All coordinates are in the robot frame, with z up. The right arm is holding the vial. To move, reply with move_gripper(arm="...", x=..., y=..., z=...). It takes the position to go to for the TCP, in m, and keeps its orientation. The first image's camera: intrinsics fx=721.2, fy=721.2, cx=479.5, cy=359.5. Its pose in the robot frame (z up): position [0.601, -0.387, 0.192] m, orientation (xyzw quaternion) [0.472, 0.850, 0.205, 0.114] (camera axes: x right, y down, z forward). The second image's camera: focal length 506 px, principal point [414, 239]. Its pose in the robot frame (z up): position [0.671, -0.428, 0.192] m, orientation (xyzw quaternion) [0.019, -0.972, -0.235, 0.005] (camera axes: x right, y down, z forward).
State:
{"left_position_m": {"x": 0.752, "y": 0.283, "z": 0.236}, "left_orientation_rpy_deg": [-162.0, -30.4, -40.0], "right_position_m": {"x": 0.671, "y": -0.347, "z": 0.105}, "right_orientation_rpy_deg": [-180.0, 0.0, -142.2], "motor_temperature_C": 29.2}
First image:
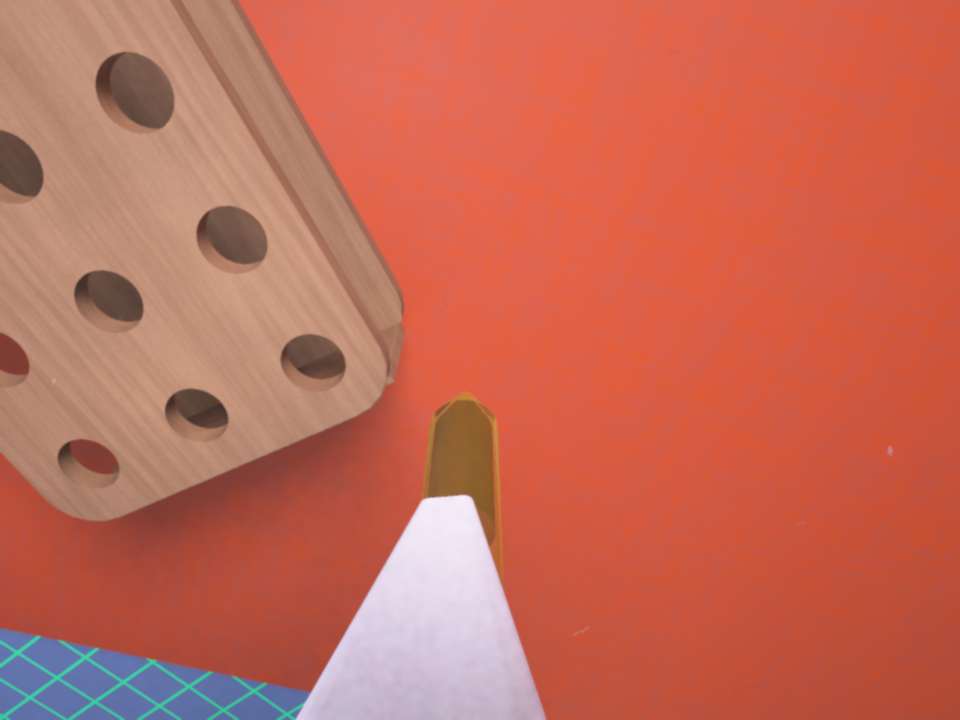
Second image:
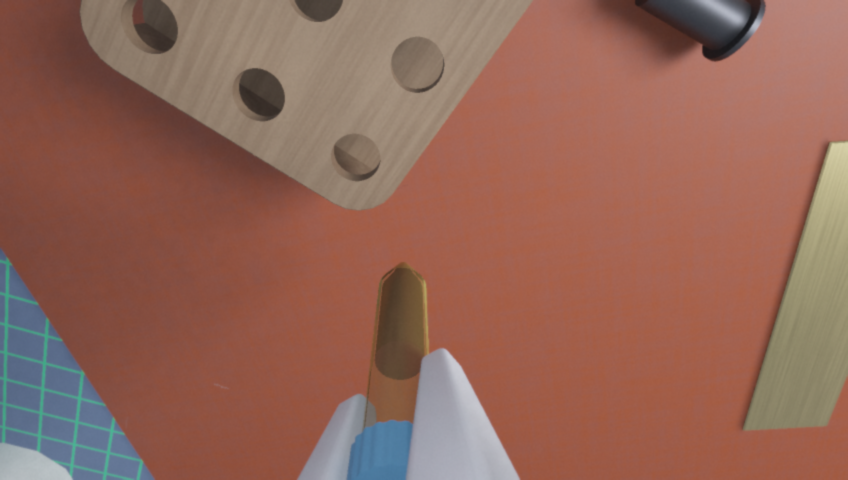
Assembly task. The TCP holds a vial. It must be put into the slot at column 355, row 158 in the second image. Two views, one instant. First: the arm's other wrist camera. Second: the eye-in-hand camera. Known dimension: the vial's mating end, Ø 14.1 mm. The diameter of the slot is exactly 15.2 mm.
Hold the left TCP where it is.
move_gripper(arm="left", x=0.752, y=0.283, z=0.236)
